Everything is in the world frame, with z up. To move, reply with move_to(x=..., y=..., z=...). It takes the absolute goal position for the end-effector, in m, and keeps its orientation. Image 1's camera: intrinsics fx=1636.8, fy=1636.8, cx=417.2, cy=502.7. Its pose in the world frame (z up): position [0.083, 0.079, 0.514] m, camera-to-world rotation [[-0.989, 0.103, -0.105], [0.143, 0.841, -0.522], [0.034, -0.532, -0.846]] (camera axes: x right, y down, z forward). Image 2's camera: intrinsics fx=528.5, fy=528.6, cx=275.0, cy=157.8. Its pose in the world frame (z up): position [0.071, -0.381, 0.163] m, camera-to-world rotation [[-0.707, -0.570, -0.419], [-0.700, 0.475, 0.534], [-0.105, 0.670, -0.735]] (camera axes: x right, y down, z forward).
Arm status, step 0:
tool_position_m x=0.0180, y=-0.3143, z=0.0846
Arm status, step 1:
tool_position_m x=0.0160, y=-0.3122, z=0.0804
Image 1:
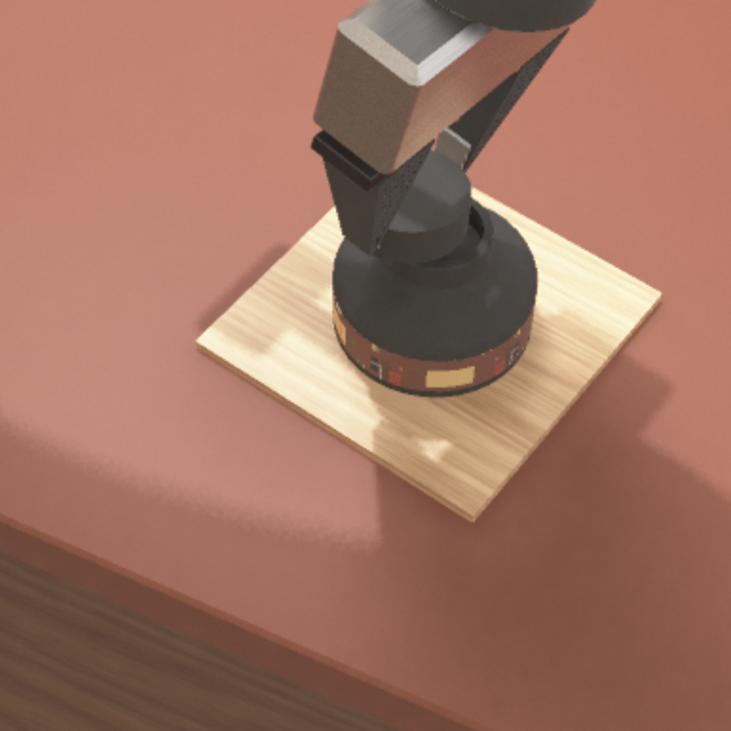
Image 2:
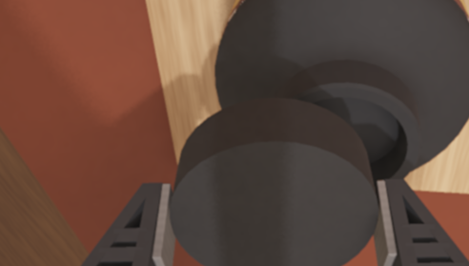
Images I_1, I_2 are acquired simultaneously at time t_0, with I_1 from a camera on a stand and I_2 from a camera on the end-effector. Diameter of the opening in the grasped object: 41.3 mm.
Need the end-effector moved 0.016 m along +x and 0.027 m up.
move_to(x=0.0320, y=-0.3122, z=0.1074)
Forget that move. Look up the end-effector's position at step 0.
x=0.0180, y=-0.3143, z=0.0846
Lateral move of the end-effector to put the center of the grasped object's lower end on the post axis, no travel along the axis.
move_to(x=0.0015, y=-0.3212, z=0.0804)
